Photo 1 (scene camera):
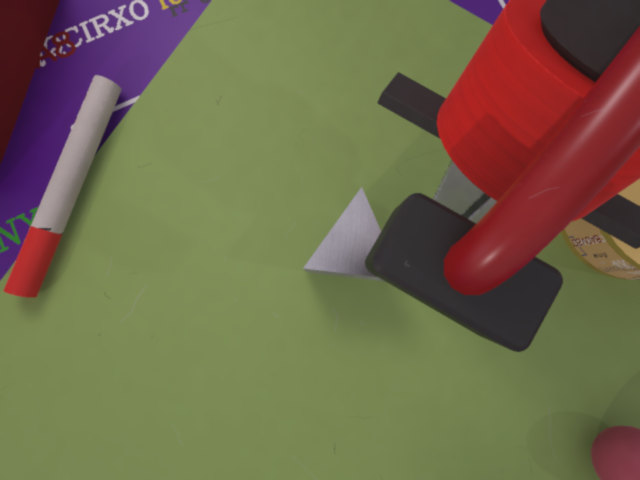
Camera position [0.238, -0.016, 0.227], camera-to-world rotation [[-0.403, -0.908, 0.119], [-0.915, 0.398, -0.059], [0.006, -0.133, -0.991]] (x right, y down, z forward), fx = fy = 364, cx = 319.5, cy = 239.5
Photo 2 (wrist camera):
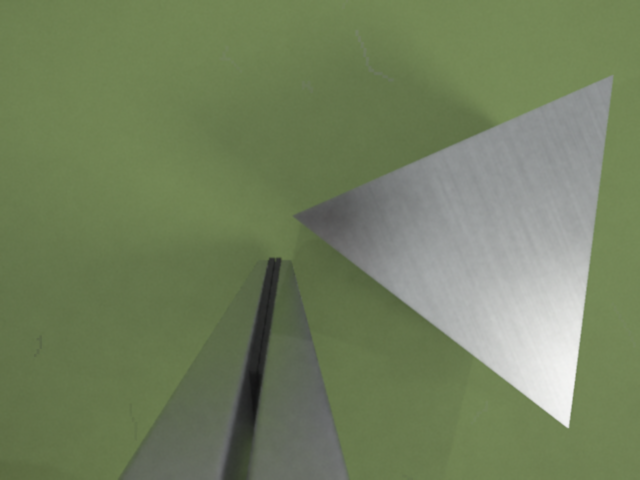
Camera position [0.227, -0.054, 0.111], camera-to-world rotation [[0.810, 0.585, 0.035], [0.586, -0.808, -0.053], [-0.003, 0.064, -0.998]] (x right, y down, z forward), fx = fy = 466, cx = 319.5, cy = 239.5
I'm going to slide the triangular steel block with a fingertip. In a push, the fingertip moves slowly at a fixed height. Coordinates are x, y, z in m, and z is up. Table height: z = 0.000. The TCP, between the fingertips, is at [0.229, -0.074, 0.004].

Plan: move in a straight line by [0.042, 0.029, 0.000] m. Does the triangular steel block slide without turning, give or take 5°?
No
